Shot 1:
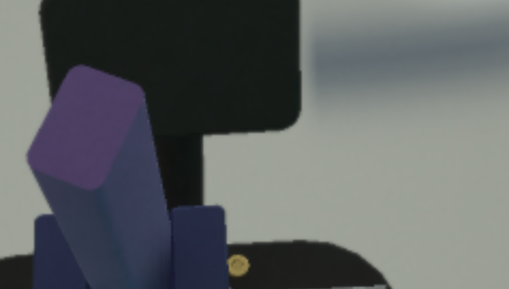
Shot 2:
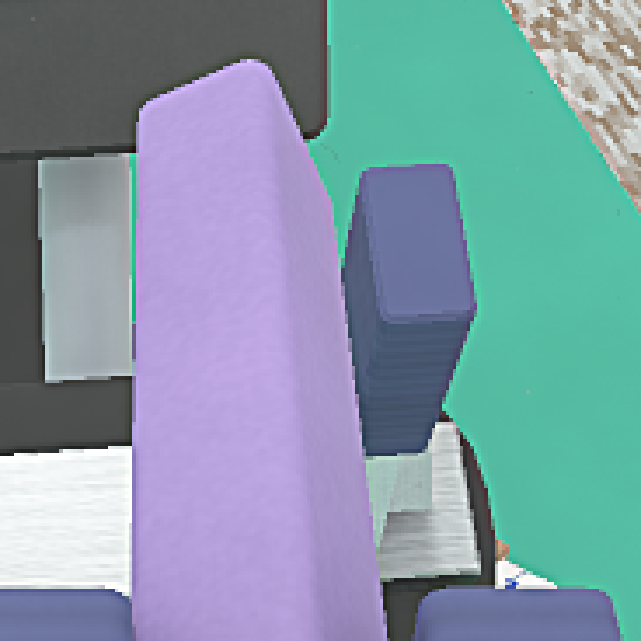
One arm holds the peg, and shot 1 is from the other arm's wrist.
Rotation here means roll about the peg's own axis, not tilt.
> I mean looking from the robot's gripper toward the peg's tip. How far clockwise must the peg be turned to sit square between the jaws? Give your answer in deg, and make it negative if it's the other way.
+25
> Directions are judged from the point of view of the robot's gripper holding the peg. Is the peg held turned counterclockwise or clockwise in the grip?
counterclockwise
